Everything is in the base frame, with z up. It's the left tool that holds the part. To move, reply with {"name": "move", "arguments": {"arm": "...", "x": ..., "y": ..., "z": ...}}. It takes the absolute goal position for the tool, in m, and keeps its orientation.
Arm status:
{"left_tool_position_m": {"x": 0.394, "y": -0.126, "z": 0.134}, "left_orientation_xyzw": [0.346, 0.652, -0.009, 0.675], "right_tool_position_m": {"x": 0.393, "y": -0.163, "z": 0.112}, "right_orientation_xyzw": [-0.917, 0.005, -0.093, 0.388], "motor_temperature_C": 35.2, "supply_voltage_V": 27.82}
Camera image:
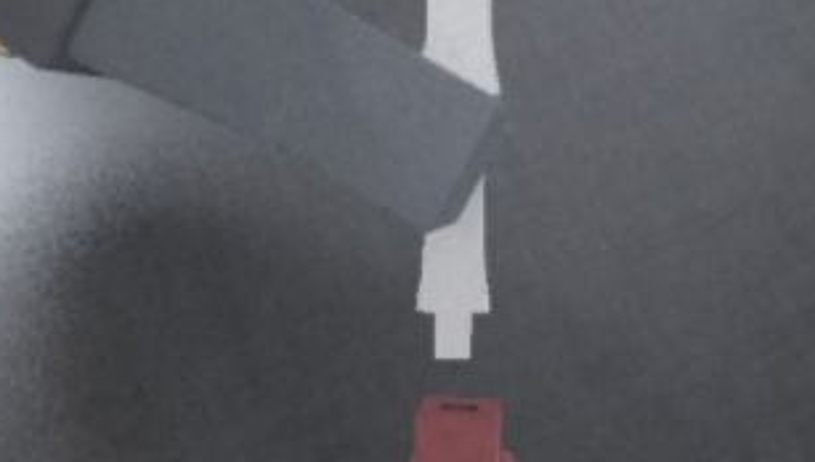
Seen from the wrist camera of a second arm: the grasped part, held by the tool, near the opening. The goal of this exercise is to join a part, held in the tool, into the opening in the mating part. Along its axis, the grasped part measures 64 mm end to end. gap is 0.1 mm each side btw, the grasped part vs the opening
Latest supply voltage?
27.82 V
